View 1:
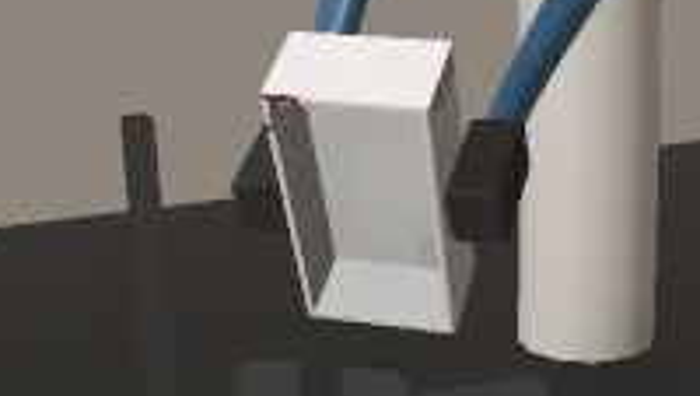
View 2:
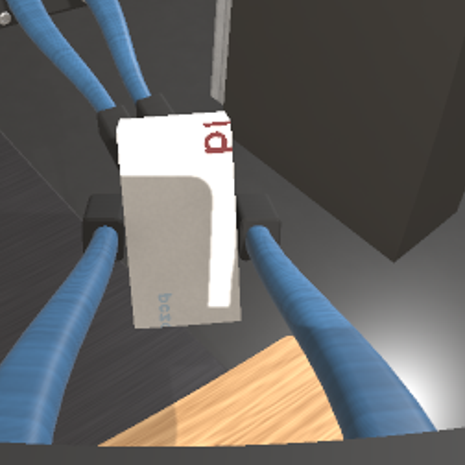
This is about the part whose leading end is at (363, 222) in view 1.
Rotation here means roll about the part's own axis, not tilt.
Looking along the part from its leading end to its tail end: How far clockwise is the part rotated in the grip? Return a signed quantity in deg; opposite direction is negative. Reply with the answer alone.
+4
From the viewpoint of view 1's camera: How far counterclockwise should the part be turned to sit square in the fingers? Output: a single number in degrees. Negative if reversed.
+4
